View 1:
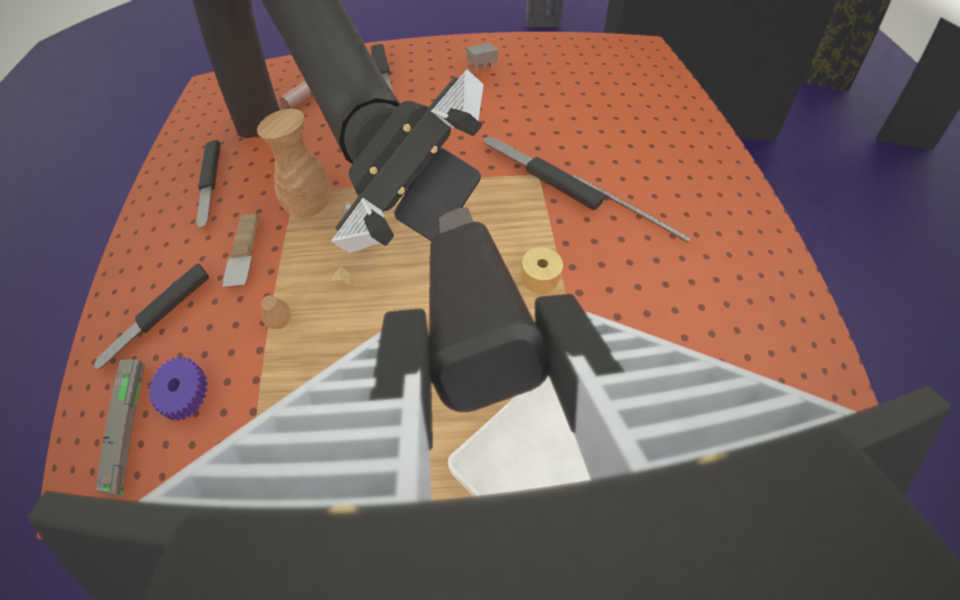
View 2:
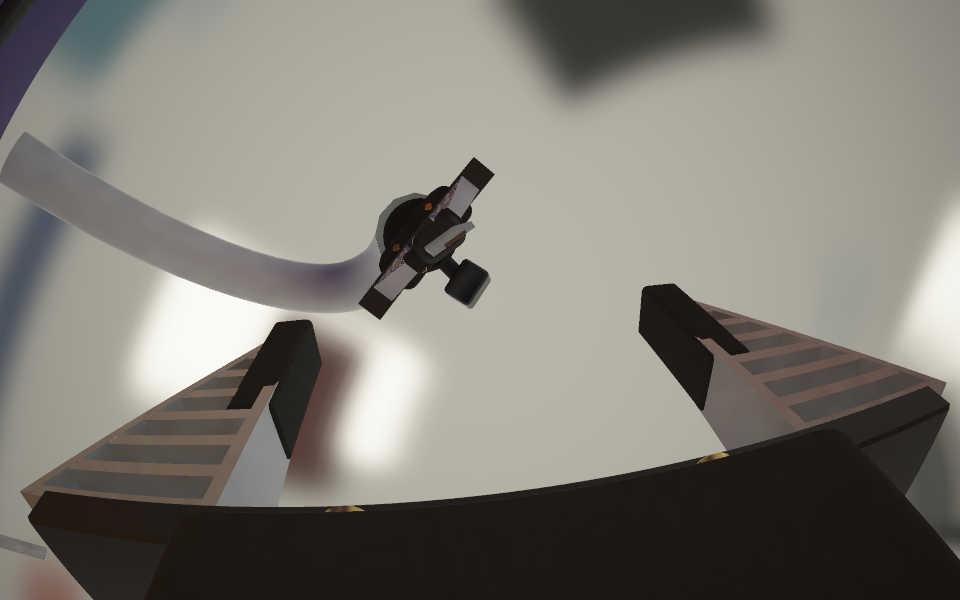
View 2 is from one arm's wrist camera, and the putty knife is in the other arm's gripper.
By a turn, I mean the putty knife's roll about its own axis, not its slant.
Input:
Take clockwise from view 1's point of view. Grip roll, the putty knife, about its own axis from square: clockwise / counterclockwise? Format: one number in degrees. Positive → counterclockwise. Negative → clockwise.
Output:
15.8

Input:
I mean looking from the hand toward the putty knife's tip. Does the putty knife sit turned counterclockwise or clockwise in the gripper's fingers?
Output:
counterclockwise

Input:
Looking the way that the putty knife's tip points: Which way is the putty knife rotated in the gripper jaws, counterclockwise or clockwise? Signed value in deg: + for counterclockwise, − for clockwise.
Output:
15.8

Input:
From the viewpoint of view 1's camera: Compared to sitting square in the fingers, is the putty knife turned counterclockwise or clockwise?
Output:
counterclockwise
